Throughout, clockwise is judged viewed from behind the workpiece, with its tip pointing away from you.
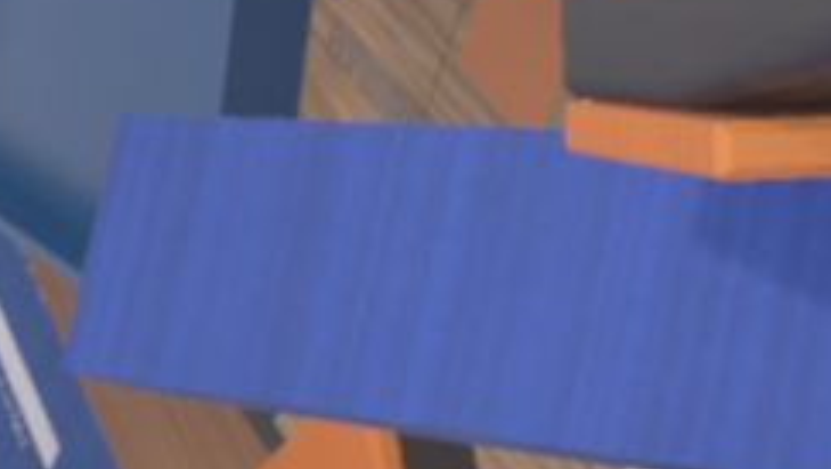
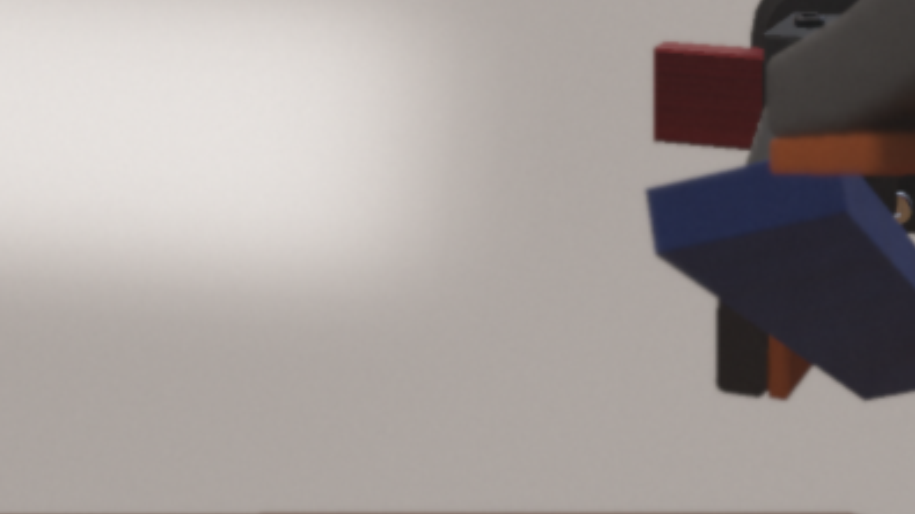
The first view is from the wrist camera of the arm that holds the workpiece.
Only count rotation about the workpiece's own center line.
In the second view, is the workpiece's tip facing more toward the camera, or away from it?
toward
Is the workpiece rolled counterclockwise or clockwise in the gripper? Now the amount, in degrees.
clockwise, 19°
